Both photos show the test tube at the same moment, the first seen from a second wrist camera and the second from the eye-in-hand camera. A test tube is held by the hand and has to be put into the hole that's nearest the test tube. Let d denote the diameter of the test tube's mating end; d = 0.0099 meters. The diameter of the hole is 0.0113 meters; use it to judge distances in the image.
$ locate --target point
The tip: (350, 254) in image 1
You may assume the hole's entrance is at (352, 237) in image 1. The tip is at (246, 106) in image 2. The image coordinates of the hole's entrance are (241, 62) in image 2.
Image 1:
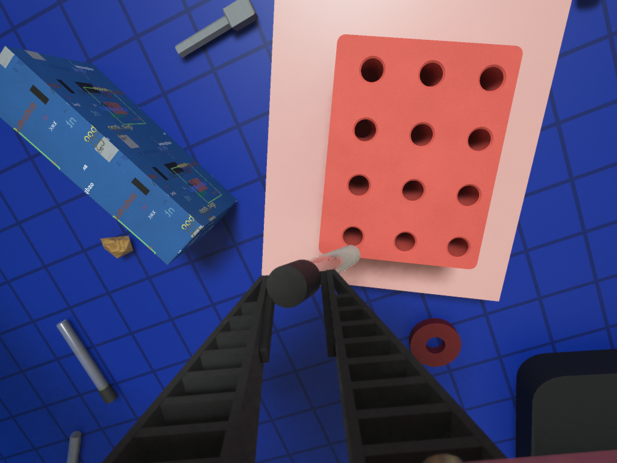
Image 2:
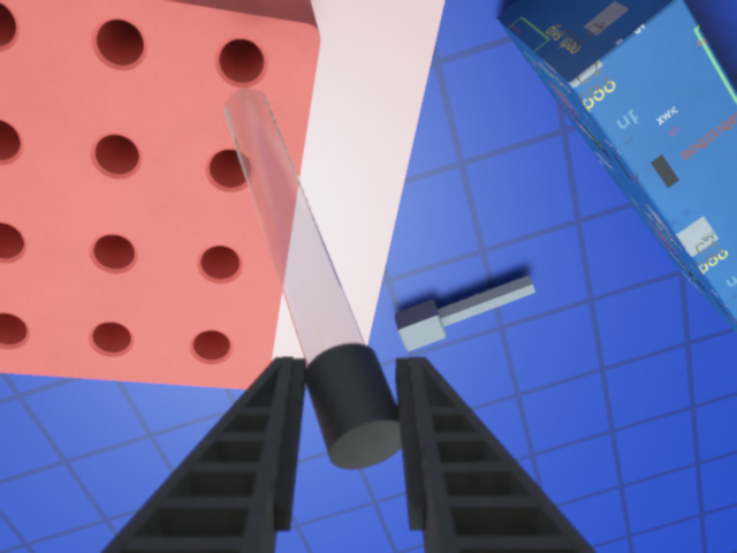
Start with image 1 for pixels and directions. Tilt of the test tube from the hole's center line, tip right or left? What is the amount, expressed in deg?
right, 11 deg
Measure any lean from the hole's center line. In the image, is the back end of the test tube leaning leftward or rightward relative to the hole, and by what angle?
Leftward, 11°
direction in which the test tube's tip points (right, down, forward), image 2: [-0.30, -0.69, 0.66]
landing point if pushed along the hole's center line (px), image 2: (247, 65)
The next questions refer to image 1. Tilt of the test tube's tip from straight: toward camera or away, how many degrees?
Away, 14°
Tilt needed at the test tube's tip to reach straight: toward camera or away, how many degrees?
Toward, 14°
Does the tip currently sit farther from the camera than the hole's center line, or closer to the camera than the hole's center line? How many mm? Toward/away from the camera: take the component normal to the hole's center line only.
closer, 0.8 mm
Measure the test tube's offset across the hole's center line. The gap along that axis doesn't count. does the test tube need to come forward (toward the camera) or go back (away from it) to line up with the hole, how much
back, 0.8 mm
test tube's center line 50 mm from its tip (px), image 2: (301, 260)
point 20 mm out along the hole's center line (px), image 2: (239, 86)
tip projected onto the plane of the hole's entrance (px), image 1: (350, 235)
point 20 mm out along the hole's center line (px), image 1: (353, 248)
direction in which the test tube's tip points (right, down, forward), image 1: [0.30, -0.04, 0.95]
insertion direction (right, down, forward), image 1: [0.09, -0.28, 0.96]
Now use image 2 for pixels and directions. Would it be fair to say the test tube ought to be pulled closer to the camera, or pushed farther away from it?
pulled
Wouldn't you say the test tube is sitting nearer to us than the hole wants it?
No
